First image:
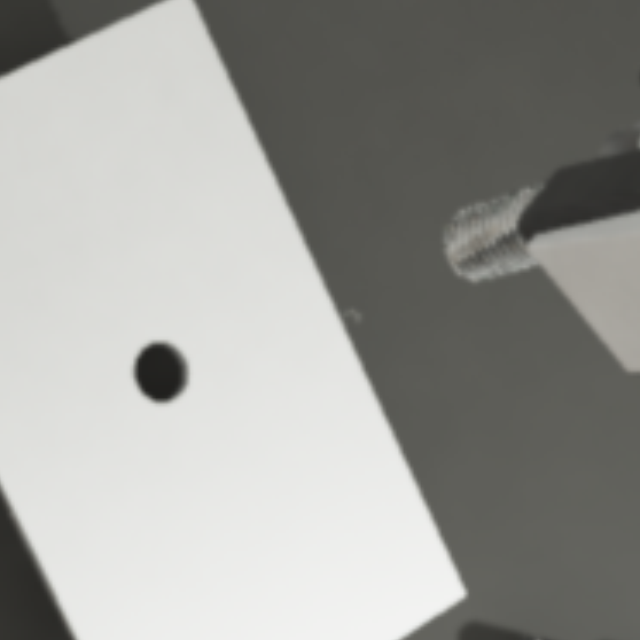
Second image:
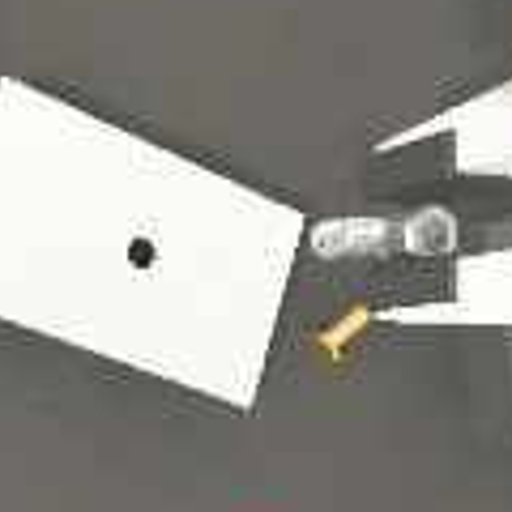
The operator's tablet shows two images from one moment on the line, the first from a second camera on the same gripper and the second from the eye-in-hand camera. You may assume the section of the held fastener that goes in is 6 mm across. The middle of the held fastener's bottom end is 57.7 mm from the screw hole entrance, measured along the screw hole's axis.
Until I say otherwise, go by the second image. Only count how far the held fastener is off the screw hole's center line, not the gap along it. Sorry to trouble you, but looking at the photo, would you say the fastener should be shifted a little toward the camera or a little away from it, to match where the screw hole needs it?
toward
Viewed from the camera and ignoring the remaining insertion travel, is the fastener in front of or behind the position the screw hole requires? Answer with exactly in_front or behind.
behind
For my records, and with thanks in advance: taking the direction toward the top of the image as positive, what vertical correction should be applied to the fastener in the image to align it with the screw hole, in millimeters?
+3.6 mm
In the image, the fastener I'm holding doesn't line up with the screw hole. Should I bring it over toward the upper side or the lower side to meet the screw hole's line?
upper
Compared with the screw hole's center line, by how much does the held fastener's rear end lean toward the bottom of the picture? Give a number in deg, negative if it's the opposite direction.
5
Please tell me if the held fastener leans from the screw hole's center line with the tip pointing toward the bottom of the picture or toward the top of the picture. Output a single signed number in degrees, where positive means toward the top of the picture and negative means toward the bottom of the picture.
5
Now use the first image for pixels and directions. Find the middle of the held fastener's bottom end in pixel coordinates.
(470,246)
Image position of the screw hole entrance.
(161,372)
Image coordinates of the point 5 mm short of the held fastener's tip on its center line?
(509,233)
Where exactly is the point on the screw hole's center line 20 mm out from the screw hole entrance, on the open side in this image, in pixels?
(255,353)
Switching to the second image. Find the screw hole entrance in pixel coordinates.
(142,252)
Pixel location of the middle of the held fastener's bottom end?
(325,238)
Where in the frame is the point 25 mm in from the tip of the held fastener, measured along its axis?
(431,235)
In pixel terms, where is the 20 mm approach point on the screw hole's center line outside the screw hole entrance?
(188,243)
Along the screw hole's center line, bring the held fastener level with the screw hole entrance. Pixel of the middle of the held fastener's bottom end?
(161,267)
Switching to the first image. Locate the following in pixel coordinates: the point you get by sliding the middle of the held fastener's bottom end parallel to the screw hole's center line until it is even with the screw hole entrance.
(150,324)
